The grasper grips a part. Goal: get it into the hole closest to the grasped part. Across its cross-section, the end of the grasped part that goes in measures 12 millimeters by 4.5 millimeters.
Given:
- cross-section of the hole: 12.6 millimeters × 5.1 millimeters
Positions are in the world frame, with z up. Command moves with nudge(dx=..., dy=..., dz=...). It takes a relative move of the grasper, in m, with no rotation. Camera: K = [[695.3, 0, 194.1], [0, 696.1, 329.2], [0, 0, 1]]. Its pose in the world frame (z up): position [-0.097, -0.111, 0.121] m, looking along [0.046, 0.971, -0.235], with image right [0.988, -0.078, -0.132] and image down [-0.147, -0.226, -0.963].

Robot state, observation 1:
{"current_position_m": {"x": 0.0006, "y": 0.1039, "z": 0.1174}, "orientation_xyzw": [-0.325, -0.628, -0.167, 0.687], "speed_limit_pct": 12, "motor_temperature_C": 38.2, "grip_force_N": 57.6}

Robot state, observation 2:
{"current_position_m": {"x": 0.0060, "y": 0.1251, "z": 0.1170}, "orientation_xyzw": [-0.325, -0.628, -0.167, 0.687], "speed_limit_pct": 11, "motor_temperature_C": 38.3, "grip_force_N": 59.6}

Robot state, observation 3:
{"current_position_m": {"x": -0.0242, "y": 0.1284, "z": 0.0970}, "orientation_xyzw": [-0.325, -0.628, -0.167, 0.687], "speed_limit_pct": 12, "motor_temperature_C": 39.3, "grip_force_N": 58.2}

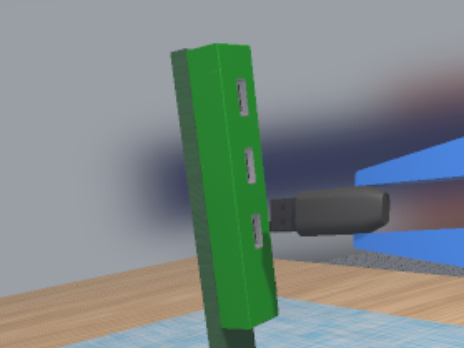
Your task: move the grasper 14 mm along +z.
nudge(dx=0.0000, dy=0.0000, dz=0.0140)
